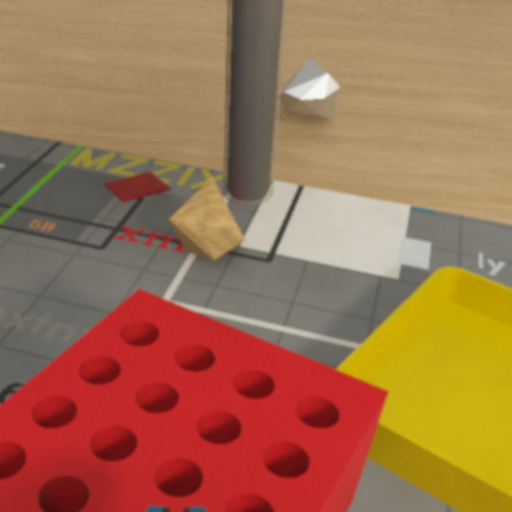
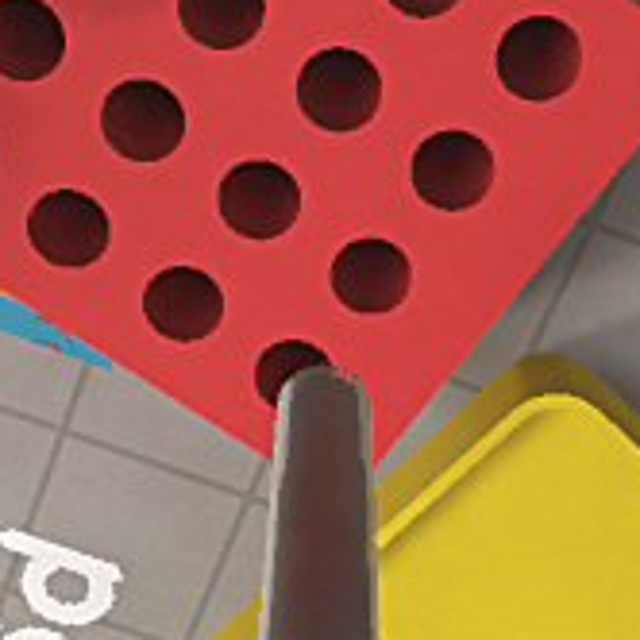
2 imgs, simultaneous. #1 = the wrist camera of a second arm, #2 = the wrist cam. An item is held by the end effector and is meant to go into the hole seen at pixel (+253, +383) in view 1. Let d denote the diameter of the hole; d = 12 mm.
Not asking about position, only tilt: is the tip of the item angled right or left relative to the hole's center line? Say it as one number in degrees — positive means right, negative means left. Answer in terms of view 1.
3
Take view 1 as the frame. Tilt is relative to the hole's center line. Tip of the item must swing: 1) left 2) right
1
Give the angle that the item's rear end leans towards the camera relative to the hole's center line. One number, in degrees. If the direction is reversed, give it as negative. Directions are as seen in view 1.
-1
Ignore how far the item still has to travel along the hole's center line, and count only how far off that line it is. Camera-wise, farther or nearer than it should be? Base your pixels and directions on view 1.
Nearer
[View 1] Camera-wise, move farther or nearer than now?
Farther
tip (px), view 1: (247, 195)
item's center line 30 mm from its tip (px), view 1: (255, 45)
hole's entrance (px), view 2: (371, 276)
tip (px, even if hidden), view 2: (324, 405)
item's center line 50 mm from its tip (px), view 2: (320, 622)
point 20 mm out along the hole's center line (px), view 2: (370, 329)
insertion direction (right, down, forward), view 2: [0.00, -0.46, 0.89]
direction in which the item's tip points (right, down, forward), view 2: [-0.01, -0.42, 0.91]
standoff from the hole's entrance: 61.4 mm
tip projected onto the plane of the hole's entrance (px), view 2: (336, 223)
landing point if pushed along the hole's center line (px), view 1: (227, 397)
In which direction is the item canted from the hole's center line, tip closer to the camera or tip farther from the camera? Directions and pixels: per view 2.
farther
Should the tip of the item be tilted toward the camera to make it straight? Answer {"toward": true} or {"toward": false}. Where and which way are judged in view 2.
{"toward": true}
